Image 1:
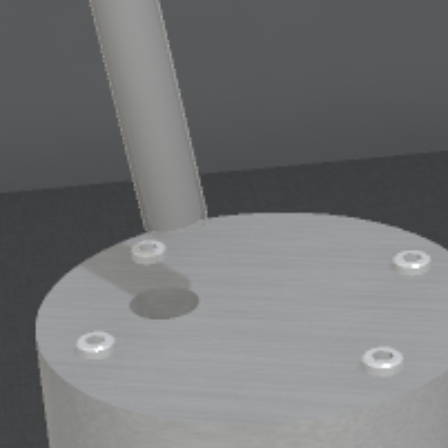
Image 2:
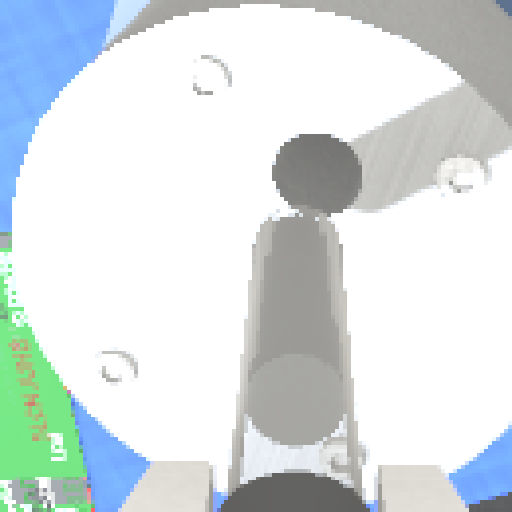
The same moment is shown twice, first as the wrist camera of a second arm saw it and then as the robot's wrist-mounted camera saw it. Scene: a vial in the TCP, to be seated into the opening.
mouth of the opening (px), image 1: x=164, y=302
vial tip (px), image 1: x=177, y=228
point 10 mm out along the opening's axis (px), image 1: x=159, y=244
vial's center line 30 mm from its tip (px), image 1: x=131, y=31
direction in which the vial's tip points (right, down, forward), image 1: [0.24, 0.90, 0.36]
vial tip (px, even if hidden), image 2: x=297, y=244
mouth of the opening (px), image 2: x=317, y=174
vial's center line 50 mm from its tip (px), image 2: x=295, y=460
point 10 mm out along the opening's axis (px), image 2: x=302, y=210
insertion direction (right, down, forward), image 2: [0.20, -0.41, 0.89]
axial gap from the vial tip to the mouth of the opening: 12 mm
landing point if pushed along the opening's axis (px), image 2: x=316, y=197
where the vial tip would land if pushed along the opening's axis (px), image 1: x=183, y=301

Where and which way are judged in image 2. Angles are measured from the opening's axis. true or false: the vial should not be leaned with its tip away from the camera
true

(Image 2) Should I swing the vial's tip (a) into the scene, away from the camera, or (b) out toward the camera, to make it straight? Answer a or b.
b

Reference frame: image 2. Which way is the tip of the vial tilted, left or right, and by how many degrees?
Left, 6.6 degrees

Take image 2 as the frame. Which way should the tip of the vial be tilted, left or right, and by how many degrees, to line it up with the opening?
Right, 6.6 degrees
